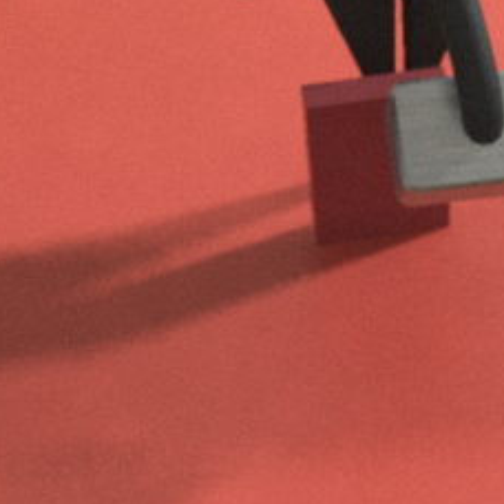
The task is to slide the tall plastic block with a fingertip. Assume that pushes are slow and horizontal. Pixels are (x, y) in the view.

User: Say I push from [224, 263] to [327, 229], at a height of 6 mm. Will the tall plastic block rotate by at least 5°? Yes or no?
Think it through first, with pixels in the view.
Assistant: In the view, it goes mostly right.
The center of mass is at [378, 159]. Projected to the push's height, it's at [380, 213].
The push's line passes through the center of mass.
Pushing right, through the center of mass, slides it with almost no turn.
Answer: No
